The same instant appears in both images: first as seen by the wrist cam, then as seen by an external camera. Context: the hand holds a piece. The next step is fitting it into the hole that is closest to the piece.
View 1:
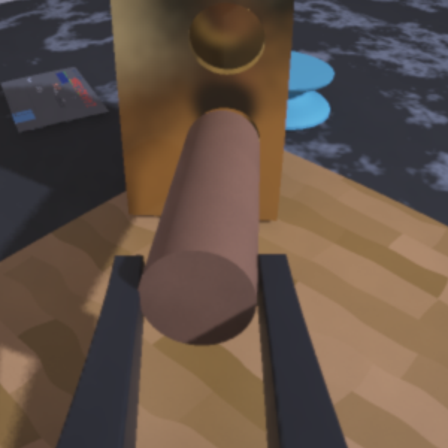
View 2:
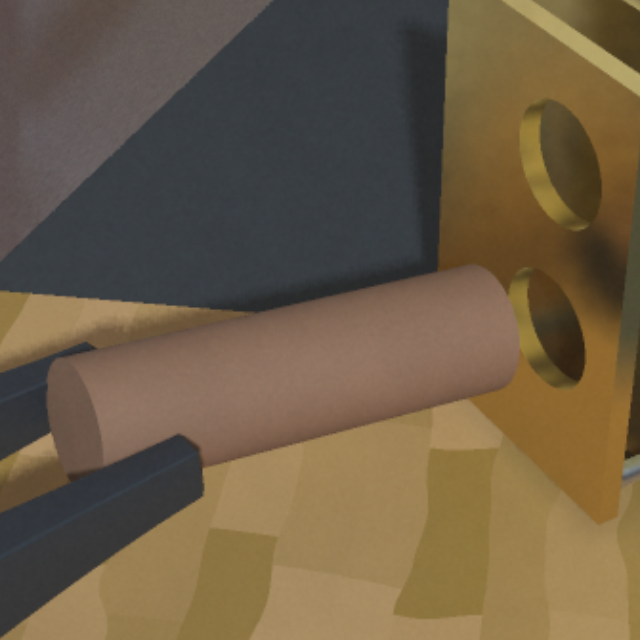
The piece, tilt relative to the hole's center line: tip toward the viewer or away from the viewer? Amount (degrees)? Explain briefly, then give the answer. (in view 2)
If it were straight, the piece would be seen about 62° from end-on
It's seen about 58° from end-on
Its rear end leans 62 - 58 = 4° toward the viewer, so its tip points away from the viewer
Answer: 4° away
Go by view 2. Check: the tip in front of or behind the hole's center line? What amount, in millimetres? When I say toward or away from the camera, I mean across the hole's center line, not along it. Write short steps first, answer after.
View 2: tip at [482, 327], hole at [546, 328]
View 1: tip at [222, 145], hole at [225, 139]
Let g be the gap along the axis, d the offset away from view 2's camera, and s the offset downward in view 2
s ≈ -4.9 mm
In view 2 it looks 11.9 mm out along the axis: 0.87 g + 0.5 d = 11.9
In view 1 it looks -0.7 mm across the axis (right is positive): -0.69 d + 0.72 s = -0.7
Solving: g = 16.0 mm, d = -4.1 mm
Answer: 4.1 mm in front
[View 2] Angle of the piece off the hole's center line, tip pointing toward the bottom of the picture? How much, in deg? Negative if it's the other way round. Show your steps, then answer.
Tip at [482, 327]
50 mm back along its center line: [265, 380]
If it were straight, that would be at [267, 408]
The difference has a component of 26.4 px toward the top of the picture
At about 5.21 px/mm, that's 26.4 / 5.21 = 5.1 mm
Its rear end leans asin(5.1 / 50) = 6° that way, so its tip points toward the bottom of the picture
Answer: +6
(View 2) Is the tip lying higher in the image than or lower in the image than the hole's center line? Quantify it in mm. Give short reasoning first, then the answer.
Tip at [482, 327], hole at [546, 328]
Gap along the axis ≈ 16.1 mm
Pushed straight in, it lands at [546, 303]
Its miss has a component of 23.7 px toward the top of the picture
Scale that way ≈ 4.84 px/mm
Offset = 23.7 / 4.84 = 4.9 mm
Answer: 4.9 mm higher
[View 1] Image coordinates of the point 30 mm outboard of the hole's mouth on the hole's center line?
[222, 181]
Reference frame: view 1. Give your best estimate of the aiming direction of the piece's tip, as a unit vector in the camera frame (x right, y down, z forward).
[0.13, -0.57, 0.81]
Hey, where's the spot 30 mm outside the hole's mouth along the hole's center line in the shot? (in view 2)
[425, 375]
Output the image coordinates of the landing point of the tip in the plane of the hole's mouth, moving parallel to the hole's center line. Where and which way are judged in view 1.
[224, 125]
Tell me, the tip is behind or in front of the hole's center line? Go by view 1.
In front
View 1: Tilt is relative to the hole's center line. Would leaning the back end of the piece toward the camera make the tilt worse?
Yes
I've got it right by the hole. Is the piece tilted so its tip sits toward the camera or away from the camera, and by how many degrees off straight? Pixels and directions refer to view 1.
Tip away from the camera, 7°
